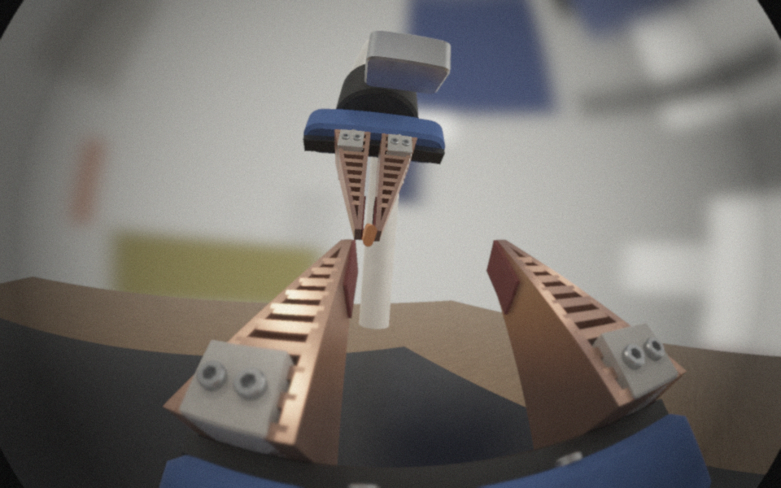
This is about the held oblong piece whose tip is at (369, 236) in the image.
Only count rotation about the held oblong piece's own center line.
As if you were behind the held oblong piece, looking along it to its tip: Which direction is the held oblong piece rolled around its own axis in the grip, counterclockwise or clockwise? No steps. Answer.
counterclockwise

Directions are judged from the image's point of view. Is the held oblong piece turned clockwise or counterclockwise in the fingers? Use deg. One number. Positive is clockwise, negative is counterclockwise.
+14

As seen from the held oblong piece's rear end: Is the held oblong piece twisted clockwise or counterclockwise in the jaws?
counterclockwise
